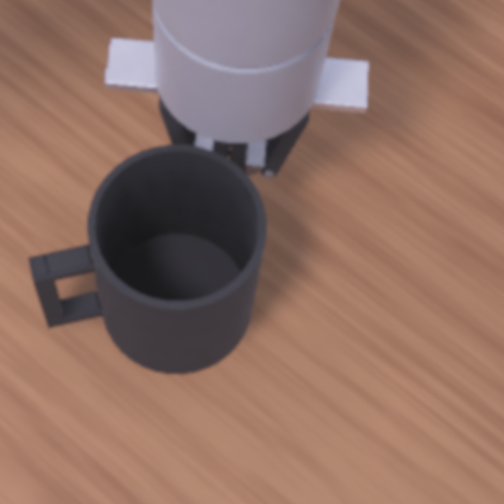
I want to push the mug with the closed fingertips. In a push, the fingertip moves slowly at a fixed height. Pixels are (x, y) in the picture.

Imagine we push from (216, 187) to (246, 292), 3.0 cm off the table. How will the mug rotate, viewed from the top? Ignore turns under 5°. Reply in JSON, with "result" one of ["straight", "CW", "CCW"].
{"result": "CW"}
